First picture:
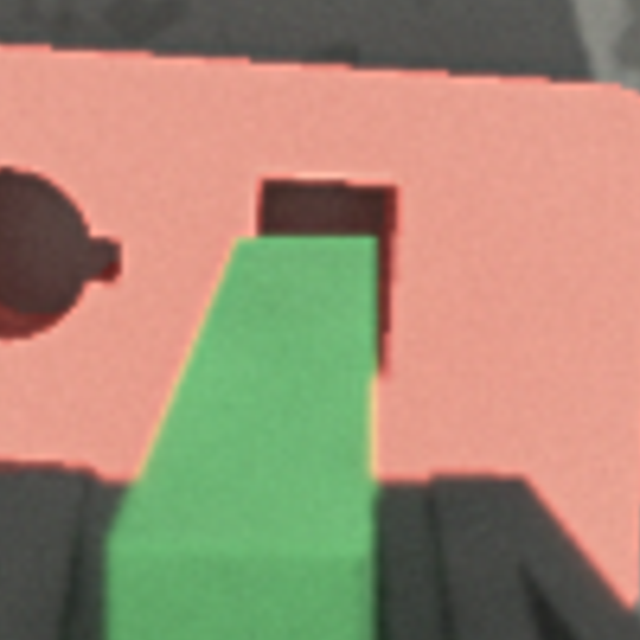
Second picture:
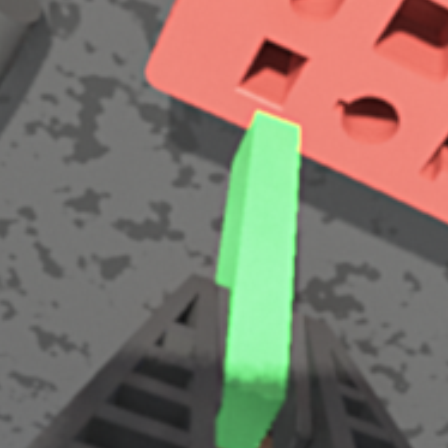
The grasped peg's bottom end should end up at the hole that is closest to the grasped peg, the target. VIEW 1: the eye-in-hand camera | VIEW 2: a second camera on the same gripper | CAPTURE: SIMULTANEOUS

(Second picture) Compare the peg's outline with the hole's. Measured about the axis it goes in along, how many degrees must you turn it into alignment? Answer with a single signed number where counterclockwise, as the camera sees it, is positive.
-4 degrees
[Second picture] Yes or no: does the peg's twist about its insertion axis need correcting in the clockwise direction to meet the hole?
Yes
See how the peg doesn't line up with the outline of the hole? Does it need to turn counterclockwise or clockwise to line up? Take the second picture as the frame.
clockwise
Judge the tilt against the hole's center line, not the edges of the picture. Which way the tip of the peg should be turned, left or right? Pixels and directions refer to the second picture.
It should be turned to the right.
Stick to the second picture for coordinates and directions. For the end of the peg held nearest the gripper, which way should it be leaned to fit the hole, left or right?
left
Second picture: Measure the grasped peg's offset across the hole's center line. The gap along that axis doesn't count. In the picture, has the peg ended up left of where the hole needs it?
No
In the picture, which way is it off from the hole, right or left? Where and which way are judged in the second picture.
right
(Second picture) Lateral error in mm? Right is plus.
1.9 mm
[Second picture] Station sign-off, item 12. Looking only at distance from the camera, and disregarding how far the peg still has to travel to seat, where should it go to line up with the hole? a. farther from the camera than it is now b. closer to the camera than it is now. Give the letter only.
a
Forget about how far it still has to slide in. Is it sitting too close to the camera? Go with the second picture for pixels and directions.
Yes
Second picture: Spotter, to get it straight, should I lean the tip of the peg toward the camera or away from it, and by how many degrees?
Toward the camera, 5°
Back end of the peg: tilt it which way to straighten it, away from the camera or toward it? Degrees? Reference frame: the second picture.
Away from the camera, 5°
